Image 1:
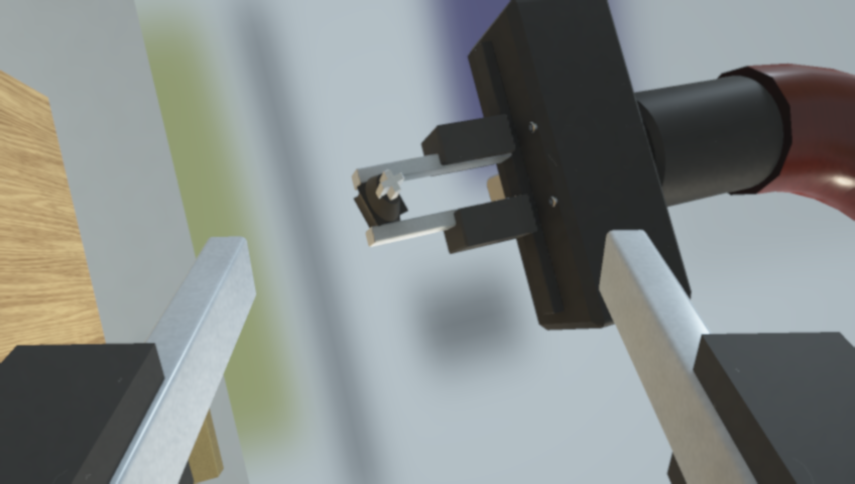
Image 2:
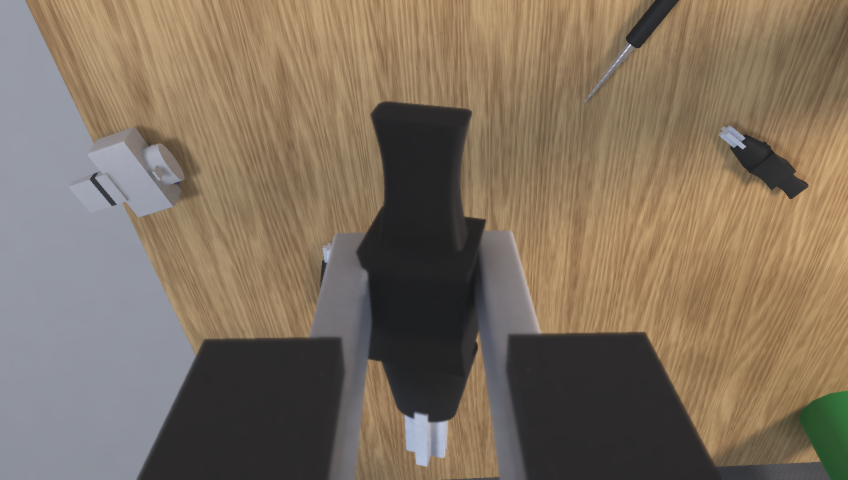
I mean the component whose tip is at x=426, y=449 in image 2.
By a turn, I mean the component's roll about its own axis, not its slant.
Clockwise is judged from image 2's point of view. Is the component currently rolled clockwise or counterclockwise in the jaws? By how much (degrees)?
clockwise, 15°
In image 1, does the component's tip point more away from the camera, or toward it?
toward
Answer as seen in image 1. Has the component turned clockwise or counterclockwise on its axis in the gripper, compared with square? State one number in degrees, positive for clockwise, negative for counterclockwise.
-15
